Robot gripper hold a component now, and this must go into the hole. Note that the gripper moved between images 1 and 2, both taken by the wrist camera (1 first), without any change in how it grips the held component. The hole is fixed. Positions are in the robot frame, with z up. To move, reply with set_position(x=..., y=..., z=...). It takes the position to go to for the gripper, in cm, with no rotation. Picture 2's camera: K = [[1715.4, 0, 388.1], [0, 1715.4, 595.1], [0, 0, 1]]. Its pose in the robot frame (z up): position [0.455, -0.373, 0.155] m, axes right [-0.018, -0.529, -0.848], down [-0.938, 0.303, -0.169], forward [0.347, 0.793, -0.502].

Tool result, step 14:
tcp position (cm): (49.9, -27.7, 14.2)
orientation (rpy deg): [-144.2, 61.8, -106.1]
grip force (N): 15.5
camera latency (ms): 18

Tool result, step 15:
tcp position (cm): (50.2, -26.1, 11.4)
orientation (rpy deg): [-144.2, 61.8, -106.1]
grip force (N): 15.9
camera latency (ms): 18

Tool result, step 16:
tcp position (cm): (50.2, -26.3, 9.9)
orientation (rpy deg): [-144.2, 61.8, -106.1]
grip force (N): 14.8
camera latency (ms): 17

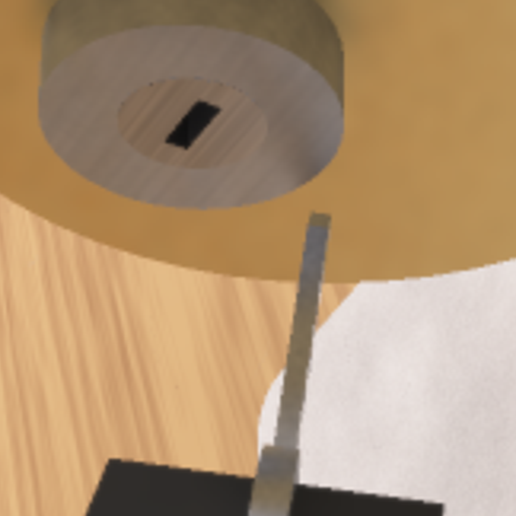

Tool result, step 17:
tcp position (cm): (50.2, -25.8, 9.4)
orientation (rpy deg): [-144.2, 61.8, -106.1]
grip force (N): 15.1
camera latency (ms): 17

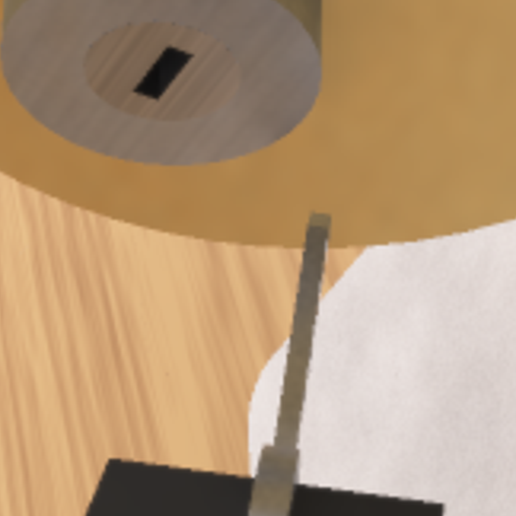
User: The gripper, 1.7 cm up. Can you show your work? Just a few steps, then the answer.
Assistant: Now at (50.2, -25.8, 9.4)
Move by (0.0, 0.0, 1.7)
x: 50.2 + 0.0 = 50.2
y: -25.8 + 0.0 = -25.8
z: 9.4 + 1.7 = 11.1
Answer: set_position(x=50.2, y=-25.8, z=11.1)
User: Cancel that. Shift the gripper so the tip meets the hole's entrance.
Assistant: set_position(x=50.3, y=-26.8, z=11.4)
